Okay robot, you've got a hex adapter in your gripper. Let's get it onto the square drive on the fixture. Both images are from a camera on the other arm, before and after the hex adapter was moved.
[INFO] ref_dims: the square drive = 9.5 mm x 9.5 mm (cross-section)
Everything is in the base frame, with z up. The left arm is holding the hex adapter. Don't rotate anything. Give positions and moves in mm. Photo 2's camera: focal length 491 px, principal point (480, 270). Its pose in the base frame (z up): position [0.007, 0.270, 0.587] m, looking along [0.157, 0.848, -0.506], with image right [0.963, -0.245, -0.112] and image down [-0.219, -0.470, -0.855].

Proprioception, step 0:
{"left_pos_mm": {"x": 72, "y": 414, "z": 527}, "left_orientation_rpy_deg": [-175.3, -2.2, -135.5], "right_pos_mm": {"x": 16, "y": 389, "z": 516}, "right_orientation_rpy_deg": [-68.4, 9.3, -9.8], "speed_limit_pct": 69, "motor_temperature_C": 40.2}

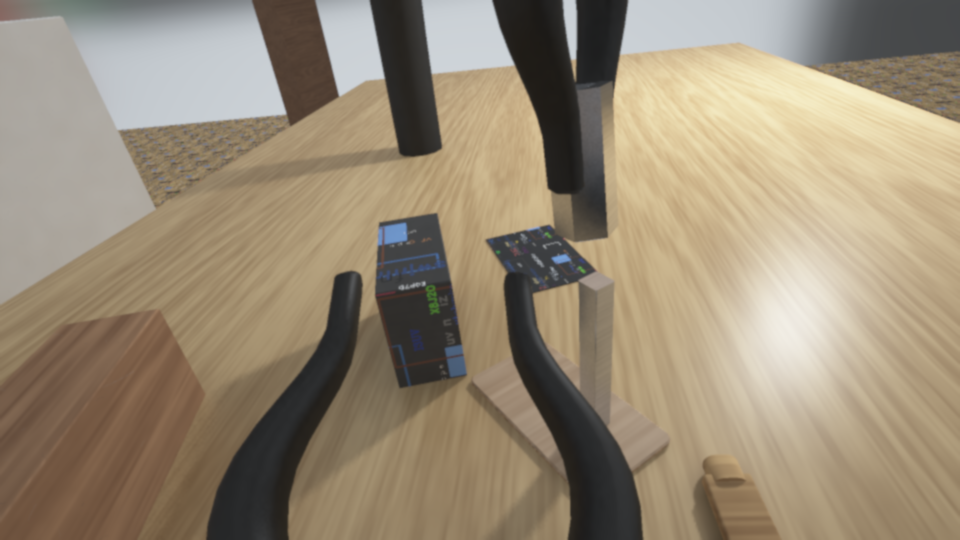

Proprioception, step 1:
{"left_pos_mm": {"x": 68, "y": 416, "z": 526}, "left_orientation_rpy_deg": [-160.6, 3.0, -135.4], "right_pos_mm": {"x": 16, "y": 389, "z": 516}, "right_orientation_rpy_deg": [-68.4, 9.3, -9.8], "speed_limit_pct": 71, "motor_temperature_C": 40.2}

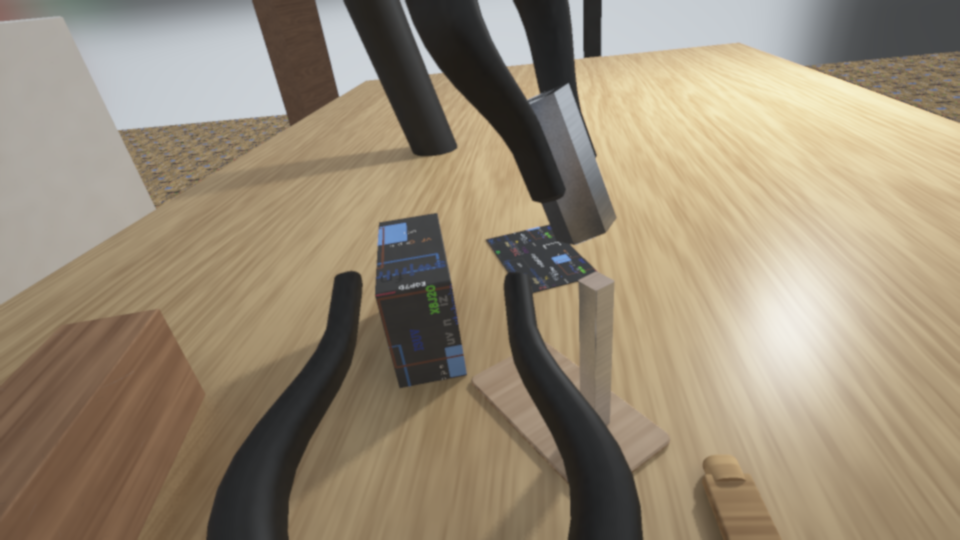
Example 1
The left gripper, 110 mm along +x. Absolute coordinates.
{"x": 178, "y": 416, "z": 526}
